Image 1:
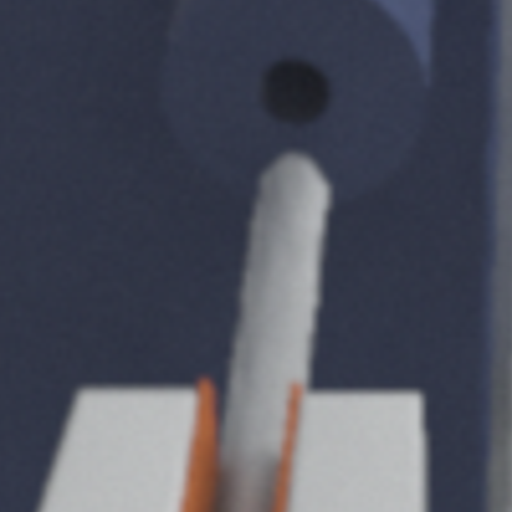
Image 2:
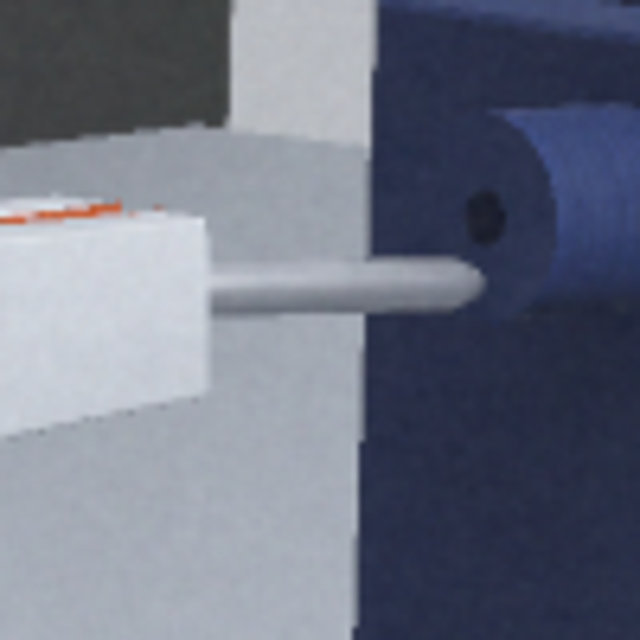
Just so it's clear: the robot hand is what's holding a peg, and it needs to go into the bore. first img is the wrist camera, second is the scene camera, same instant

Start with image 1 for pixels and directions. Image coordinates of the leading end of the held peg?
(294, 173)
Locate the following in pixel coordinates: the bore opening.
(294, 92)
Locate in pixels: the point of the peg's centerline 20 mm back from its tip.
(276, 318)
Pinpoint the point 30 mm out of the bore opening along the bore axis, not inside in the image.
(261, 334)
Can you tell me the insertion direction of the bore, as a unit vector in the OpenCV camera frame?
[0.00, -0.65, 0.76]
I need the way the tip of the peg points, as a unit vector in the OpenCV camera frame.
[-0.01, -0.61, 0.79]
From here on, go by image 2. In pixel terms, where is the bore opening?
(484, 217)
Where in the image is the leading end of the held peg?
(471, 283)
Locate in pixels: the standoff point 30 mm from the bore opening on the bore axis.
(225, 238)
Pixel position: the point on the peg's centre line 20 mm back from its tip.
(302, 287)
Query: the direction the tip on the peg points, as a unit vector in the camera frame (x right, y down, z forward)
[0.66, -0.03, 0.75]
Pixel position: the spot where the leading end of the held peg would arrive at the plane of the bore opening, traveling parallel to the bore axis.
(481, 282)
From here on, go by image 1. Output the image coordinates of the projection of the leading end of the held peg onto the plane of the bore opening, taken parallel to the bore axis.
(295, 164)
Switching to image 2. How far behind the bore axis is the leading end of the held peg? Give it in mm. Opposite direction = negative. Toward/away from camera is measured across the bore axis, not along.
1.1
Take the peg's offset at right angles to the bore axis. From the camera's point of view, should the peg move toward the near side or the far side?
Toward the near side.
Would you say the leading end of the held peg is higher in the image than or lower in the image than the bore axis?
Lower
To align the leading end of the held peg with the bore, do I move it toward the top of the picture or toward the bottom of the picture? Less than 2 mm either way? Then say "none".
Up
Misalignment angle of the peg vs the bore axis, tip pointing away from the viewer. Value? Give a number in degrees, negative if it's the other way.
1
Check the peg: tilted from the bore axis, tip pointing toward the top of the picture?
No
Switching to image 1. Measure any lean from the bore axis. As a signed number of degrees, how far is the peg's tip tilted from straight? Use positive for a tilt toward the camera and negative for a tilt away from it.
-3°
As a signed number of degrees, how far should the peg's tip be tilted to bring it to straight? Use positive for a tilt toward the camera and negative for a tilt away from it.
+3°
